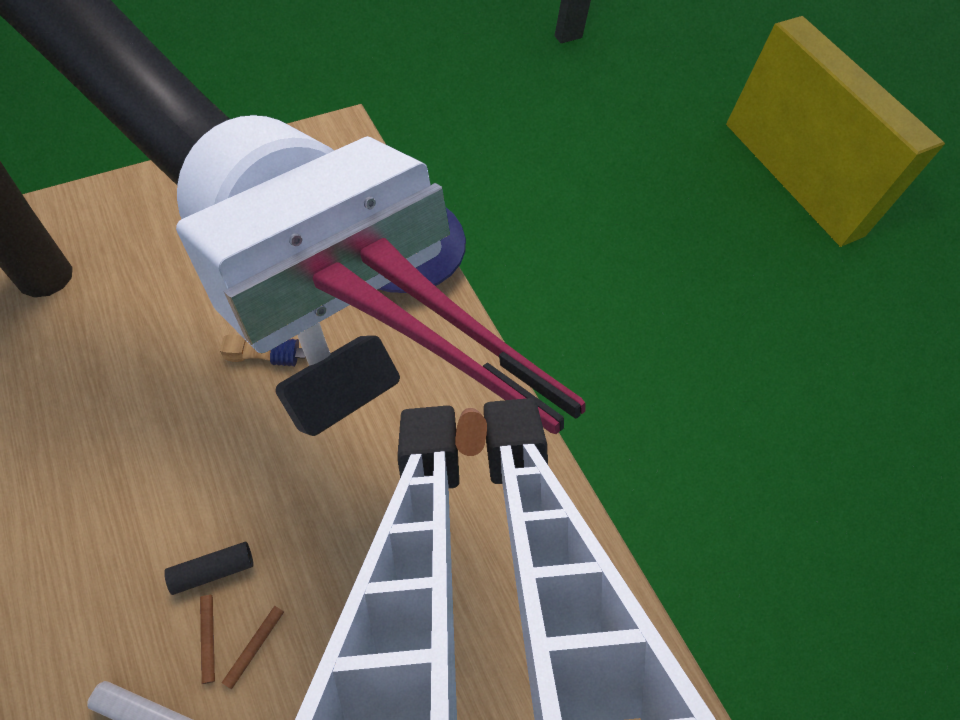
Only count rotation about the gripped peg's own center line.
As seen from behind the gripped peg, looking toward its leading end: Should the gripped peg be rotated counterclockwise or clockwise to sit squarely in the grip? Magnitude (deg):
12° counterclockwise

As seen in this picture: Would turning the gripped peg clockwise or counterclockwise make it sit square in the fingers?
Counterclockwise
